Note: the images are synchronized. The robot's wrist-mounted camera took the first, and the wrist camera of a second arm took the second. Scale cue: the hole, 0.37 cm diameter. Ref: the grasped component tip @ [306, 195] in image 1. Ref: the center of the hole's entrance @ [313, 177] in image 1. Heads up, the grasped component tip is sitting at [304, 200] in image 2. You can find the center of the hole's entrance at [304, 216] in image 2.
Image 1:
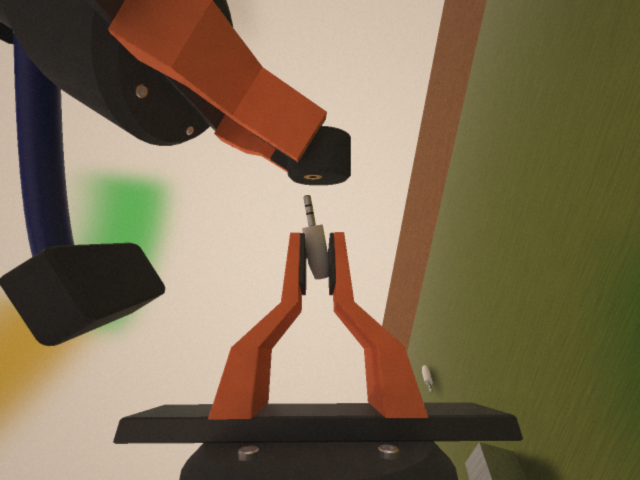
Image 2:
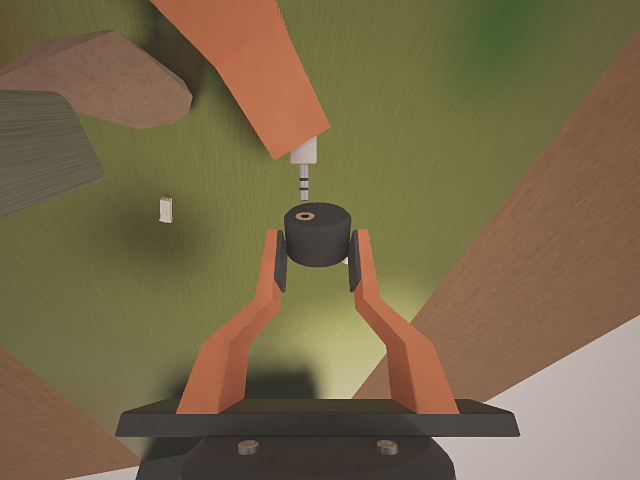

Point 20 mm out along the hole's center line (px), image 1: [313, 222]
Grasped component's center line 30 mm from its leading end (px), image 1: [318, 261]
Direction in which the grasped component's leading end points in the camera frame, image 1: [-0.18, -0.98, -0.03]
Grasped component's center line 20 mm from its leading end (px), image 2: [303, 145]
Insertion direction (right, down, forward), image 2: [0.00, 0.86, 0.52]
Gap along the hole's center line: 8 mm
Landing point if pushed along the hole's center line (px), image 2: [304, 219]
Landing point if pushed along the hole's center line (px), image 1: [306, 177]

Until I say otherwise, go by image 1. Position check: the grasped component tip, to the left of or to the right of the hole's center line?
Left

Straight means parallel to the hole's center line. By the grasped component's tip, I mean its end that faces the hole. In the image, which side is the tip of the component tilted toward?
Left

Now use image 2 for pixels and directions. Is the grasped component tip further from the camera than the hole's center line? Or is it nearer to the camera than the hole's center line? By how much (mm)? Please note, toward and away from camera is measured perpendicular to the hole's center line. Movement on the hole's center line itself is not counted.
Nearer, 3 mm

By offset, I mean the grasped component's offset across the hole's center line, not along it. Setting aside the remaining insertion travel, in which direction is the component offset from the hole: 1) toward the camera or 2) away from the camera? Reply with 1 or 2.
1
